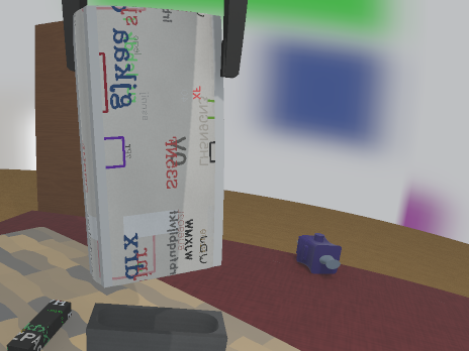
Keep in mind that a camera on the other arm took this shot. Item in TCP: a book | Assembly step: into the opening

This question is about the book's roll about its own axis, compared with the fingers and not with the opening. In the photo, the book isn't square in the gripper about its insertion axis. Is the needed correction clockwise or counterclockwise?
Clockwise

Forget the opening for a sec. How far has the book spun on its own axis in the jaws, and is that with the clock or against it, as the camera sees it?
27.8 degrees against the clock

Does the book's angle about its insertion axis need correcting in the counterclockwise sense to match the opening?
No.

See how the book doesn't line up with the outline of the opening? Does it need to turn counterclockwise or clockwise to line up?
clockwise

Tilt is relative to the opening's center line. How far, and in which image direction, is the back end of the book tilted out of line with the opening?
3.9° to the left

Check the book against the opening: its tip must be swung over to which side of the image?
Left

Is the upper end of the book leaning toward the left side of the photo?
Yes

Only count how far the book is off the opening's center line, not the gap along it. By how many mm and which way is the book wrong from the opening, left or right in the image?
3 mm left

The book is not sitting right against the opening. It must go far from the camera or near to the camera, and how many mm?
Far from the camera, by 2 mm.
